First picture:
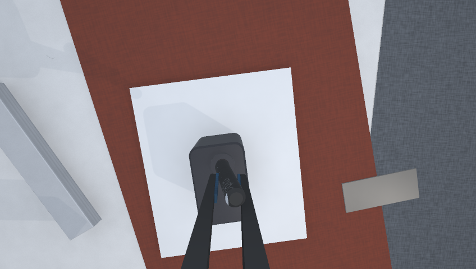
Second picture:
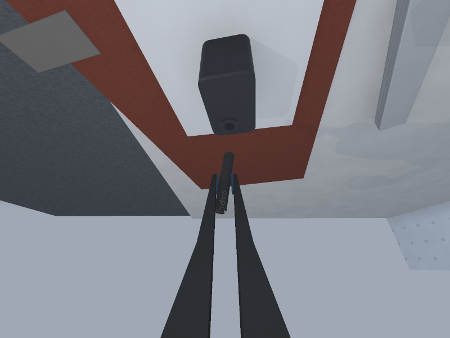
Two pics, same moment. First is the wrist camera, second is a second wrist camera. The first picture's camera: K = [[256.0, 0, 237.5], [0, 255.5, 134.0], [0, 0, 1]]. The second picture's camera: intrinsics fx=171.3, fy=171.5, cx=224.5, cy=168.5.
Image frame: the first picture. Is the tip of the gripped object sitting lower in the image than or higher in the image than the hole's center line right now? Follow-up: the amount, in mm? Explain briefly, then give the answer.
Tip at [221, 166], hole at [222, 165]
Gap along the axis ≈ 27.0 mm
Pushed straight in, it lands at [223, 157]
Its miss has a component of 8.0 px up in the image
Scale that way ≈ 1.25 px/mm
Offset = 8.0 / 1.25 = 6.4 mm
So: higher, 6.4 mm
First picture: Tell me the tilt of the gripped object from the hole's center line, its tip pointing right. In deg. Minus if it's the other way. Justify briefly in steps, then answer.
Tip at [221, 166]
50 mm back along its center line: [234, 194]
If it were straight, that would be at [218, 194]
The difference has a component of 15.4 px right
At about 2.08 px/mm, that's 15.4 / 2.08 = 7.4 mm
Its tail end leans asin(7.4 / 50) = 9° that way, so its tip points left
So: -9
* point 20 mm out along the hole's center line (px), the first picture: [221, 172]
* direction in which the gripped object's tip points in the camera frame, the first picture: [-0.18, -0.15, 0.97]
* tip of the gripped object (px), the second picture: [229, 153]
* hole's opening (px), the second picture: [229, 126]
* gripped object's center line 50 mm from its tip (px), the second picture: [221, 205]
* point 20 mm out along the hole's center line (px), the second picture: [229, 143]
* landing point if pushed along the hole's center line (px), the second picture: [228, 131]
